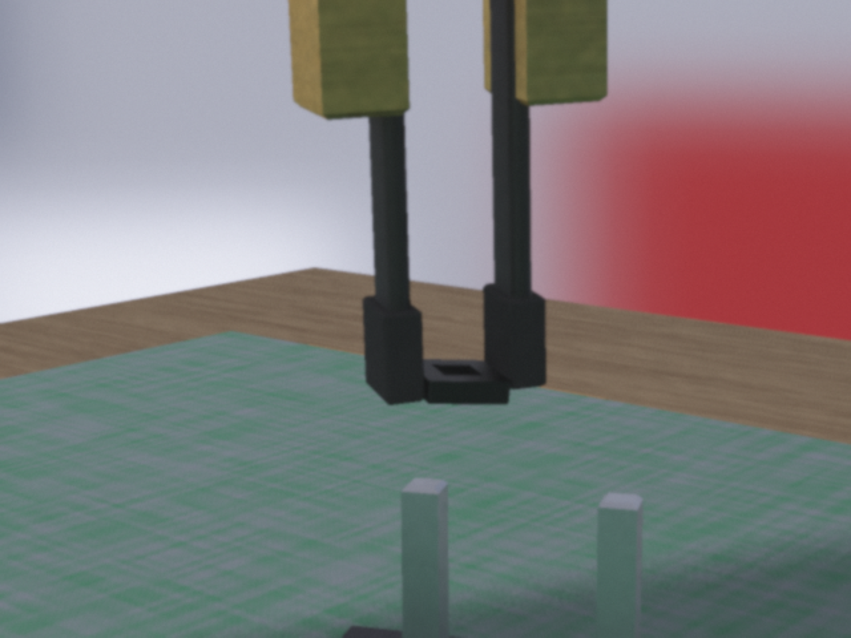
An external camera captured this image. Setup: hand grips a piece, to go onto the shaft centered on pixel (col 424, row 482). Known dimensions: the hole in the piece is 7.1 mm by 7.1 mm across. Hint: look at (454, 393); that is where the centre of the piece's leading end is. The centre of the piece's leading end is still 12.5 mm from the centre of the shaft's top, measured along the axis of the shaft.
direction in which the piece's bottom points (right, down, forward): [-0.10, 0.97, 0.21]
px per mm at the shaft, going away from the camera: 1.8
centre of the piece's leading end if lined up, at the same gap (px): (424, 409)
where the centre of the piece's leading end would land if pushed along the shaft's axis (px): (455, 463)

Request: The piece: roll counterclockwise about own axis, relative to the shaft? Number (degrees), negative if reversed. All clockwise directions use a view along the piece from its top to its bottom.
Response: +33.8

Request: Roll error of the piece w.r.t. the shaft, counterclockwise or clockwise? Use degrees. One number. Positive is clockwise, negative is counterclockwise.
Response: -33.8

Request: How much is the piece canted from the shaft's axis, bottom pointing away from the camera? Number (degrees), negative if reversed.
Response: +1.0

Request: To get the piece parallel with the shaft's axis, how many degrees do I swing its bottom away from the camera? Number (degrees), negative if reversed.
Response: -1.0

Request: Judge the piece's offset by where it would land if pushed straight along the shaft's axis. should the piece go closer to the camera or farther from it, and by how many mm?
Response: closer to the camera, 10.9 mm

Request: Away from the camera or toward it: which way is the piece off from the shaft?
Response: away

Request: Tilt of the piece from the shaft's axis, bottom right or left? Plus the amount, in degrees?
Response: left, 5.9 degrees
